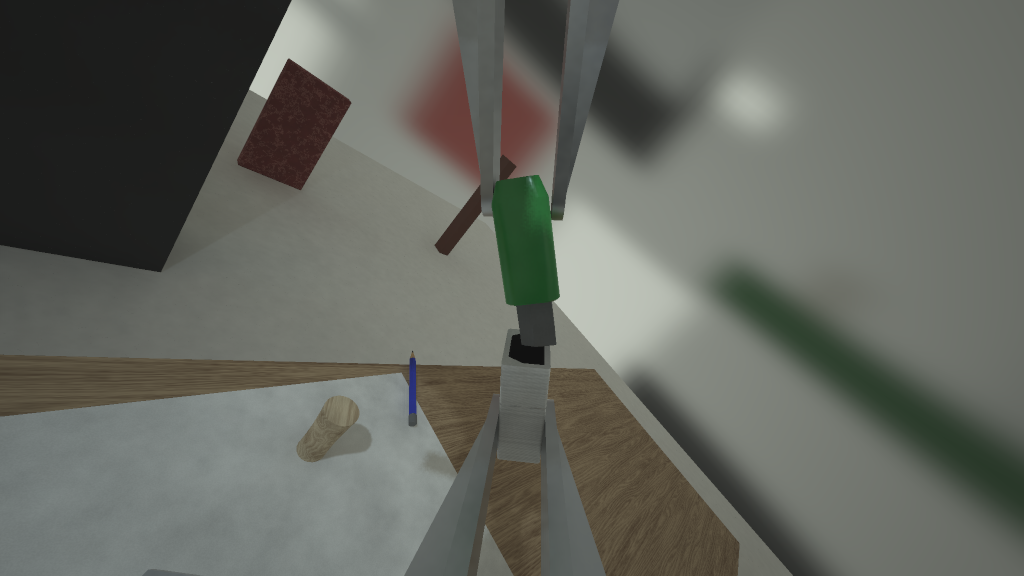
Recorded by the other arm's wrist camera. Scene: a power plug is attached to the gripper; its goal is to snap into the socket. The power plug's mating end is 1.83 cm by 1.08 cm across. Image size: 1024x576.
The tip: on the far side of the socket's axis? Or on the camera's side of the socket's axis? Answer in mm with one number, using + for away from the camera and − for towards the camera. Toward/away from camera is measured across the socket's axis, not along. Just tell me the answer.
-1
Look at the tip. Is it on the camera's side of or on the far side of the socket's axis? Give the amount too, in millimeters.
Camera's side, 1 mm
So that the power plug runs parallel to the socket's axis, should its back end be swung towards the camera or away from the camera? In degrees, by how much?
Towards, 9°
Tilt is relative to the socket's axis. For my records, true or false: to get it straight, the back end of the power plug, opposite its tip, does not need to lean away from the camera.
True
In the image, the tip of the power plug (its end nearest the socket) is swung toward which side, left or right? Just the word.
right
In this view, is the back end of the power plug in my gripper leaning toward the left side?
Yes
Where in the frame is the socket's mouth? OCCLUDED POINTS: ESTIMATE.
[527, 346]
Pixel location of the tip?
[539, 335]
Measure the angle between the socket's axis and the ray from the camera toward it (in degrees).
58°
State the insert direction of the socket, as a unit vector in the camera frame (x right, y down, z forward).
[-0.05, 0.92, 0.38]
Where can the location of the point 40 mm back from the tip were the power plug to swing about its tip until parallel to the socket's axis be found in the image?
[550, 213]
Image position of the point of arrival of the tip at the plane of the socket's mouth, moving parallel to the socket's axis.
[537, 349]
